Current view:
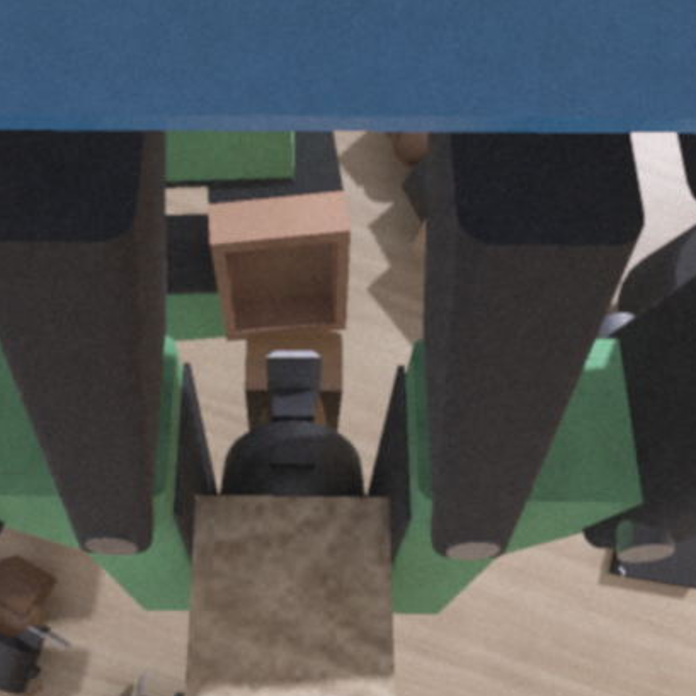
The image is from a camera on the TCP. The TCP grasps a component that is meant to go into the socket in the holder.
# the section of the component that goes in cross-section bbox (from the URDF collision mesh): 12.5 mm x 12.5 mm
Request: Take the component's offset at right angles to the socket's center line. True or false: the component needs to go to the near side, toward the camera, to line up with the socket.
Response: True

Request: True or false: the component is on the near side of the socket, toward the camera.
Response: False

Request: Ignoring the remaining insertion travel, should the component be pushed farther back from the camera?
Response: No.

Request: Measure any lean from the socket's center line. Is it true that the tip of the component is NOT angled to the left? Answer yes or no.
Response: yes

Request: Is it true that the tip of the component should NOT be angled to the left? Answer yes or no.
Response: no

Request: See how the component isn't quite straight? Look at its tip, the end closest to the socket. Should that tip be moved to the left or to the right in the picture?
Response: Left

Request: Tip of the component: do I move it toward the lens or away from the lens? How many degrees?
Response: Away from the lens, 5.7°
